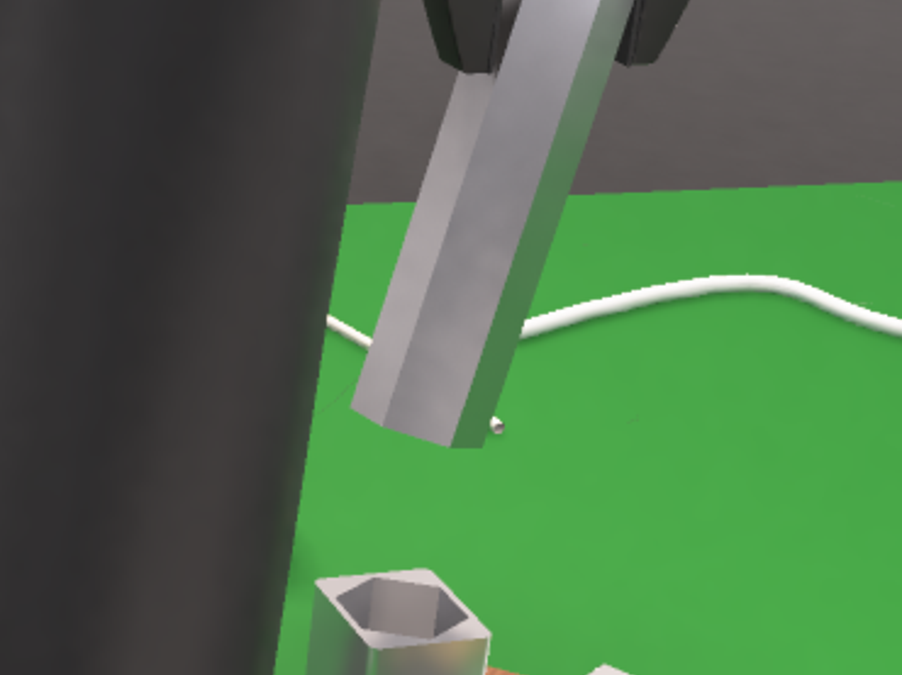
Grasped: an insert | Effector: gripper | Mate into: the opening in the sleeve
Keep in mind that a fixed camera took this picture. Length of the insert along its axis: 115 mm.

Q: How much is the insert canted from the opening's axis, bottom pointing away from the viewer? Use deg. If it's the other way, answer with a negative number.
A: -15
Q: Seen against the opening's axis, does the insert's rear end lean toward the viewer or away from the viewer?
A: away
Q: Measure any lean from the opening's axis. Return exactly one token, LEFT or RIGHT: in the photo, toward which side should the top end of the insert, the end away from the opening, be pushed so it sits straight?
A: LEFT
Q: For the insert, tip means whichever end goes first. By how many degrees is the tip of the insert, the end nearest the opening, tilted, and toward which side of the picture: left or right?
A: 11° to the left
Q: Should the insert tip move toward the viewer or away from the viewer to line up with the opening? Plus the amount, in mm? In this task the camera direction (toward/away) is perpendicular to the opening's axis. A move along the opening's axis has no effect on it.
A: toward, 2 mm
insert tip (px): (415, 428)
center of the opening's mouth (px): (401, 607)
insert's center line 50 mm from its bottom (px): (483, 224)
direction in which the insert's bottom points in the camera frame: [-0.27, 0.94, 0.20]
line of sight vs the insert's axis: 82°
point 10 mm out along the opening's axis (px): (406, 570)
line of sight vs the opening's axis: 62°
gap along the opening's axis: 47 mm
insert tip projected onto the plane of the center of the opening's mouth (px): (394, 603)
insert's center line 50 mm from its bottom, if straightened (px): (440, 226)
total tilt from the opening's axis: 18°
